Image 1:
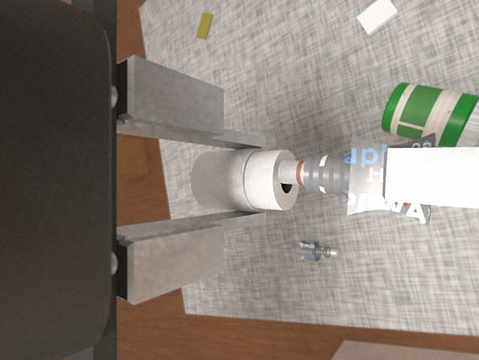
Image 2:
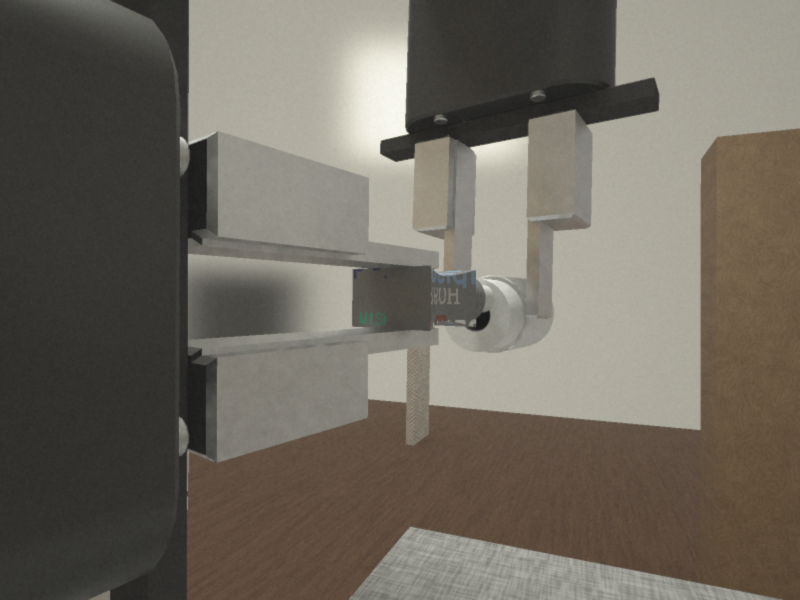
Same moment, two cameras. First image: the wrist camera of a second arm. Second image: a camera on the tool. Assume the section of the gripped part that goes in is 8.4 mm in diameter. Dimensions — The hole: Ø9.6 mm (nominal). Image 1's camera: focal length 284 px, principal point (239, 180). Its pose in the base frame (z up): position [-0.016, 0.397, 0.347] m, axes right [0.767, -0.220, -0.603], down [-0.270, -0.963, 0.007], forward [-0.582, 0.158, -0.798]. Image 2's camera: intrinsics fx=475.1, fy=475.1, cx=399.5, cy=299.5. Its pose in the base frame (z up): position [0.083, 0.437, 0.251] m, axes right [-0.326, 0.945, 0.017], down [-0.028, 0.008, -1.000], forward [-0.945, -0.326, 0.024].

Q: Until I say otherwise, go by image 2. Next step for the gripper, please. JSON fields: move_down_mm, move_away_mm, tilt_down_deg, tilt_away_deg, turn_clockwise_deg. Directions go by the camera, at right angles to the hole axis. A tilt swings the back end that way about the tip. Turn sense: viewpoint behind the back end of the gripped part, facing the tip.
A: {"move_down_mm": 5.0, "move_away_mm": 3.2, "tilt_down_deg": 0, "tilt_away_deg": -4, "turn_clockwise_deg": 0}
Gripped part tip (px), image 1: (282, 171)
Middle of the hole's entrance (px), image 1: (286, 179)
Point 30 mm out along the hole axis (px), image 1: (372, 179)
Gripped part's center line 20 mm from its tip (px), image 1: (338, 174)
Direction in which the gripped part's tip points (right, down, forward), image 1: [-0.81, -0.06, 0.58]
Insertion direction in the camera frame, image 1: [-0.82, 0.00, 0.58]
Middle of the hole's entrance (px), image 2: (475, 315)
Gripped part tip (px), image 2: (482, 298)
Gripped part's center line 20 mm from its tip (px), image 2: (447, 298)
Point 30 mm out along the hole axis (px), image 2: (424, 318)
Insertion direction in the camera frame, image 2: [0.57, 0.00, 0.82]
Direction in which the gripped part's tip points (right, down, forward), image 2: [0.62, 0.00, 0.79]
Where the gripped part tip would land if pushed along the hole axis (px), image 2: (483, 298)
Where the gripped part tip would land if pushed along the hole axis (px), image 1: (280, 171)
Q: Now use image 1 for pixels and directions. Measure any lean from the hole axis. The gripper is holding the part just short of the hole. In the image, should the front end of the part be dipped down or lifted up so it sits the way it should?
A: down
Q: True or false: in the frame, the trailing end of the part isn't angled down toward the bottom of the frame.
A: False
